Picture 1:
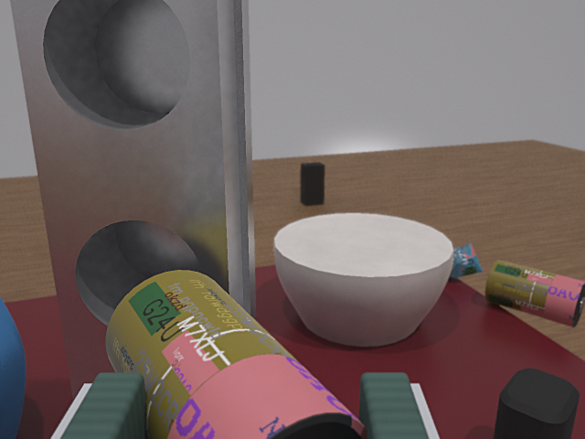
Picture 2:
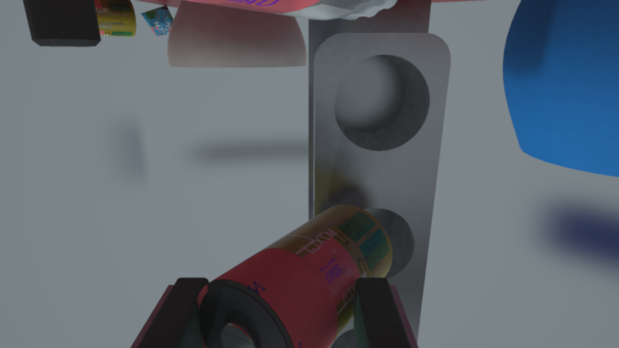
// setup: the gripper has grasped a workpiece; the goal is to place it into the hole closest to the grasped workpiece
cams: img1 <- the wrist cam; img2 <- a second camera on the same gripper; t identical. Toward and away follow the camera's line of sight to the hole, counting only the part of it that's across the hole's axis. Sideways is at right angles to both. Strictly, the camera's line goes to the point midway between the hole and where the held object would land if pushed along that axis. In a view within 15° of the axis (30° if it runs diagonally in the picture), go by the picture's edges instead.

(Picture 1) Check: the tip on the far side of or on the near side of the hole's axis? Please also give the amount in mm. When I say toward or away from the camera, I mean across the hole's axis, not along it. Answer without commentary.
1.4 mm to the far side
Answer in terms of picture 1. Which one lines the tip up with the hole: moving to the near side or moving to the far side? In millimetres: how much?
1.4 mm to the near side
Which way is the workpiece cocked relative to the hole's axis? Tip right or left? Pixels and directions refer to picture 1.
left
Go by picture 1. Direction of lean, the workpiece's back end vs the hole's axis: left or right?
right
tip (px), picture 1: x=170, y=328
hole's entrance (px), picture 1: x=139, y=280
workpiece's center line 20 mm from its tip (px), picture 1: x=201, y=369
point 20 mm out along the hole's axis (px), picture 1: x=116, y=316
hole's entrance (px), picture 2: x=372, y=246
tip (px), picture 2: x=351, y=245
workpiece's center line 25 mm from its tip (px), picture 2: x=317, y=275
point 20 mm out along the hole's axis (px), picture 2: x=381, y=273
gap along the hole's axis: 12.6 mm
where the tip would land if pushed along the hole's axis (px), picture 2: x=347, y=230
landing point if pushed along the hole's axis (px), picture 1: x=180, y=305
